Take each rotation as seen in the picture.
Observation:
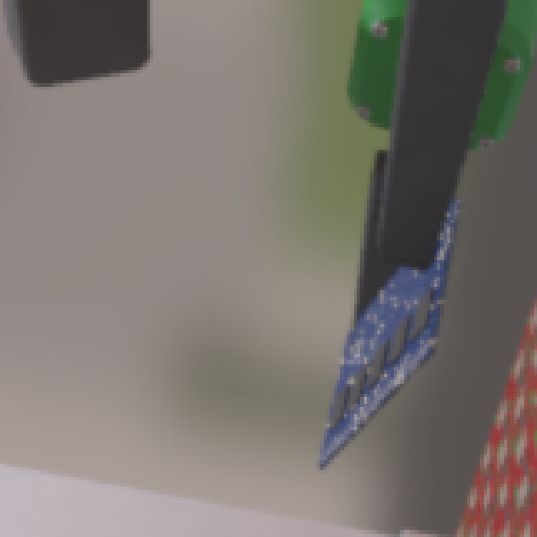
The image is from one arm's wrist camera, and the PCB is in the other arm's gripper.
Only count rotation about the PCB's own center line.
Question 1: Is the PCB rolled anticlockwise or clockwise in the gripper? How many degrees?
Clockwise, 16°

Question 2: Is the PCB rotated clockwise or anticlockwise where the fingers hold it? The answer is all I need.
Clockwise

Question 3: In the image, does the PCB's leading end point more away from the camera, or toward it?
Toward
